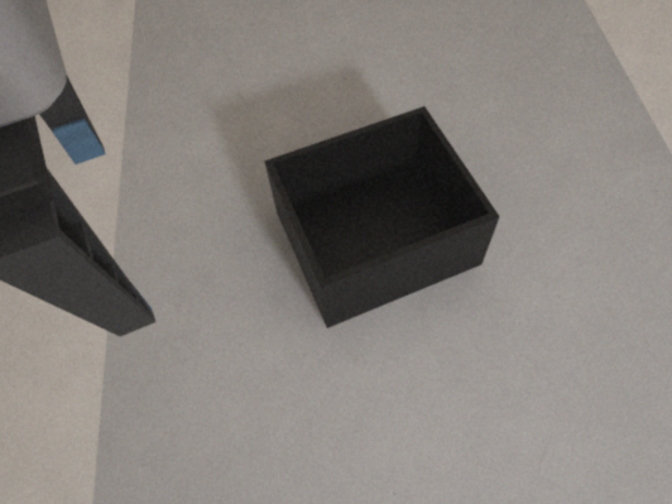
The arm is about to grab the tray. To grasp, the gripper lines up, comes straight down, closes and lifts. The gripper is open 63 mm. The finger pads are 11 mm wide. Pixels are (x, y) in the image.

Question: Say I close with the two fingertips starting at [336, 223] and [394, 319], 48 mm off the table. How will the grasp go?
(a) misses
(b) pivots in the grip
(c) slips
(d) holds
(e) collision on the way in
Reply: d
